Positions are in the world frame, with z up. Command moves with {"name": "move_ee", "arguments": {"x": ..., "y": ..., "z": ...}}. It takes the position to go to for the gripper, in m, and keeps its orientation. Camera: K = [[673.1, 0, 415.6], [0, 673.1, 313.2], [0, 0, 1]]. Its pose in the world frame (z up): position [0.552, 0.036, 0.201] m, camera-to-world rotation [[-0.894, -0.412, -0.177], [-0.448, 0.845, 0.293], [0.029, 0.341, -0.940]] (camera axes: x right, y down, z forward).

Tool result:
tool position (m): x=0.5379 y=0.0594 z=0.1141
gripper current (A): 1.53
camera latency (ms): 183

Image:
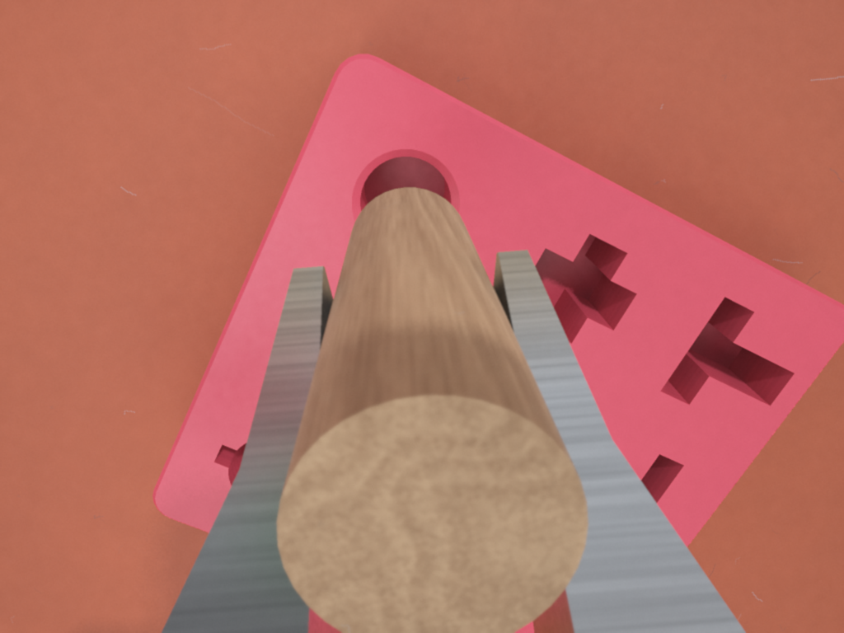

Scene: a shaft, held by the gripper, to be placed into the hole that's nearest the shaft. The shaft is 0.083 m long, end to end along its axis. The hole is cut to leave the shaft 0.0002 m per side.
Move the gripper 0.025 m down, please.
{"name": "move_ee", "arguments": {"x": 0.5379, "y": 0.0594, "z": 0.0891}}

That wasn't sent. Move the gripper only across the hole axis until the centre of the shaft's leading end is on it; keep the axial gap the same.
{"name": "move_ee", "arguments": {"x": 0.5379, "y": 0.0594, "z": 0.1141}}
